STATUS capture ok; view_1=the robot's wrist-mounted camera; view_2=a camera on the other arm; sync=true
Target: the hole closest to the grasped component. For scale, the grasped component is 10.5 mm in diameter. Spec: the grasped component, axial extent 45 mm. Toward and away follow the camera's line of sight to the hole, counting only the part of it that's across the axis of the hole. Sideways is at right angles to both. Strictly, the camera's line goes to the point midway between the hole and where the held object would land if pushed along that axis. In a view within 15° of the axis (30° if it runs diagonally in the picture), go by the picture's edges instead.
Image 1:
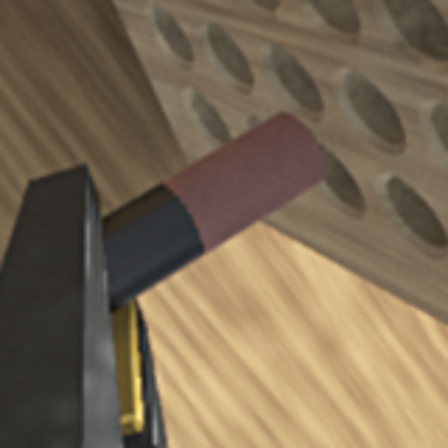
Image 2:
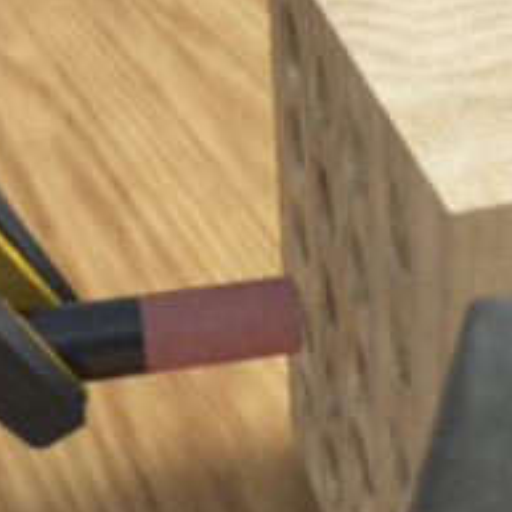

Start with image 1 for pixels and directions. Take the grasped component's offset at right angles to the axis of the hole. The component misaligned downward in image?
No

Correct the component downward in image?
Yes

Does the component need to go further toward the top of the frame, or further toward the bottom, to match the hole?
Further toward the bottom

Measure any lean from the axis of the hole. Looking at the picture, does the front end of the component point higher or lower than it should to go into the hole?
lower

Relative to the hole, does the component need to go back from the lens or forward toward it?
Forward toward the lens, 5 mm.

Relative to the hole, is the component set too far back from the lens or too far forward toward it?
Too far back from the lens, 5 mm.

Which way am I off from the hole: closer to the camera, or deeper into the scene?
Deeper into the scene.

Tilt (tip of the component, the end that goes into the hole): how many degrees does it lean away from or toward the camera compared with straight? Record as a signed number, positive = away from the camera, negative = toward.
3°
